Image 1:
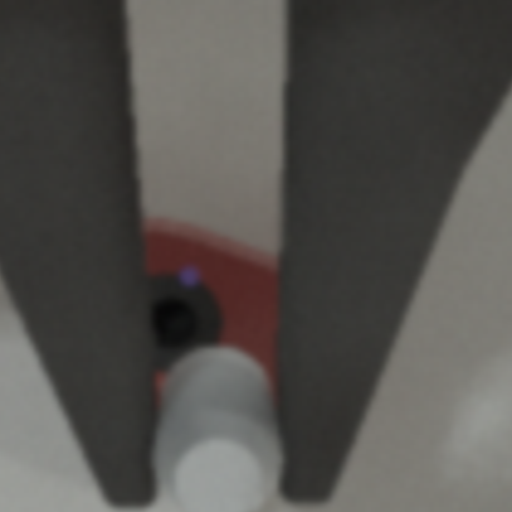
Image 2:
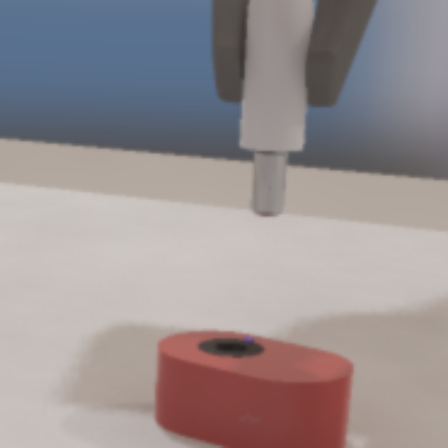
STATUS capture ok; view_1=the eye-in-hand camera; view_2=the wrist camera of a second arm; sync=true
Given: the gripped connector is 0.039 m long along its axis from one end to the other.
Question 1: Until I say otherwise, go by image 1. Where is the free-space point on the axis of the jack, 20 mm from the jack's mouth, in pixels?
(166, 357)

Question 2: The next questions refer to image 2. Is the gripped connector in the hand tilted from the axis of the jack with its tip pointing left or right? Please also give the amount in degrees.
0 degrees

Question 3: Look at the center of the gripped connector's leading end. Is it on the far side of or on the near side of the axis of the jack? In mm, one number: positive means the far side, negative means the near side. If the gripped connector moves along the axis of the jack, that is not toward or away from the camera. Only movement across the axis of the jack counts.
-2

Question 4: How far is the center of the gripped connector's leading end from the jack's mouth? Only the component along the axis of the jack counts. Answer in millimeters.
24 mm

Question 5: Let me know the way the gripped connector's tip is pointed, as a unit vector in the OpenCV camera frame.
[-0.03, 0.93, 0.38]

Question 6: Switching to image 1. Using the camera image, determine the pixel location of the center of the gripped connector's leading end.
(215, 377)

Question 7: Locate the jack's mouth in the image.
(171, 323)

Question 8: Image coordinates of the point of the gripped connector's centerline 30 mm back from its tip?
(217, 451)

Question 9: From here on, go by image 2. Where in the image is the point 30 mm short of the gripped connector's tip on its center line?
(279, 24)

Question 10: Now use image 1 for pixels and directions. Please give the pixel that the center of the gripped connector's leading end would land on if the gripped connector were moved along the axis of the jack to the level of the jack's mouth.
(214, 334)

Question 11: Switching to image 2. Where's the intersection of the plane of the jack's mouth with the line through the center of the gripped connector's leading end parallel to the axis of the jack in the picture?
(257, 352)

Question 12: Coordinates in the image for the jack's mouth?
(231, 347)

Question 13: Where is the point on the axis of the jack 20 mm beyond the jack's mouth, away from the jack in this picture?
(238, 233)

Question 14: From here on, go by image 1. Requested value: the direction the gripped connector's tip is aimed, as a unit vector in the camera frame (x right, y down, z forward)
[-0.01, -0.26, 0.96]

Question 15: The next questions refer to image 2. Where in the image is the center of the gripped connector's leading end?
(266, 214)

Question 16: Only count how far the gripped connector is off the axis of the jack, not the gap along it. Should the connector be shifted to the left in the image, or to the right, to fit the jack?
It should be shifted to the left.

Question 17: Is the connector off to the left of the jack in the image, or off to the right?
It's off to the right.
